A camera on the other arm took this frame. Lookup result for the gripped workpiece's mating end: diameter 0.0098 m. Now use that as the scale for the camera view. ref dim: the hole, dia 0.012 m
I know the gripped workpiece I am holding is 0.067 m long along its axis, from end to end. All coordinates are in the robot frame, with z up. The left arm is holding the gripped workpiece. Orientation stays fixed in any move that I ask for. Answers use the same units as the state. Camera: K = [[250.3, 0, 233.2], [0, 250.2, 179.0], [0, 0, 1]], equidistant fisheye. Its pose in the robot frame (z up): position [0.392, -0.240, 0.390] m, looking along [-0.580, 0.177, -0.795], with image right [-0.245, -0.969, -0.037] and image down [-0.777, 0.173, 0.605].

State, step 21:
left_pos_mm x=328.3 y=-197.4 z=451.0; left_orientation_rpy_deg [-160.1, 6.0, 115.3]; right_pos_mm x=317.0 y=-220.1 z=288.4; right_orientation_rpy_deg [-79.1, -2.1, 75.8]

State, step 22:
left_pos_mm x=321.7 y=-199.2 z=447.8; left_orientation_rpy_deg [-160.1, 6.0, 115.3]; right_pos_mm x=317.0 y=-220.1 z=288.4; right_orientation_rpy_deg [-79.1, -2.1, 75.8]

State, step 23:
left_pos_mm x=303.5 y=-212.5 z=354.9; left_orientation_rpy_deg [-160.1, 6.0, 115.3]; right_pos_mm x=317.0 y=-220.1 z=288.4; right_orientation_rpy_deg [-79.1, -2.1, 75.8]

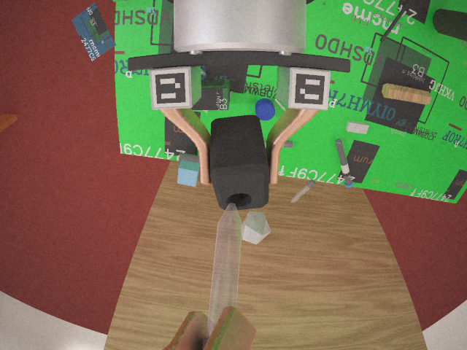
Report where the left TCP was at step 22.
x=321.7 y=-199.2 z=447.8
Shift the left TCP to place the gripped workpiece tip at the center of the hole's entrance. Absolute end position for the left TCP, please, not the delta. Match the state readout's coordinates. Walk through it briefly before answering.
Now at x=303.5 y=-212.5 z=354.9
Move by x=-10.0 y=-0.7 z=-12.3
x: 303.5 - 10.0 = 293.5
y: -212.5 - 0.7 = -213.2
z: 354.9 - 12.3 = 342.6
Answer: x=293.5 y=-213.2 z=342.6
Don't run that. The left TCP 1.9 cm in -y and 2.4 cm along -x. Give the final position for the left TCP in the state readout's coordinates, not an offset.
x=279.5 y=-231.5 z=354.9
